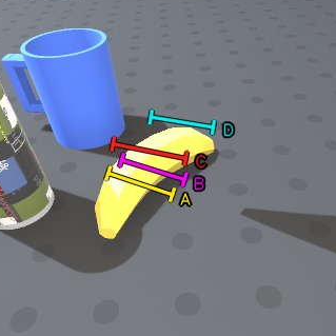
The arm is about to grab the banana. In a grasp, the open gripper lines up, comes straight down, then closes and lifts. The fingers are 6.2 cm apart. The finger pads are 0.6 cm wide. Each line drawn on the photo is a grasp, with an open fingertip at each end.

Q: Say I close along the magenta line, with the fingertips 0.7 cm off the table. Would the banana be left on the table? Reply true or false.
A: false
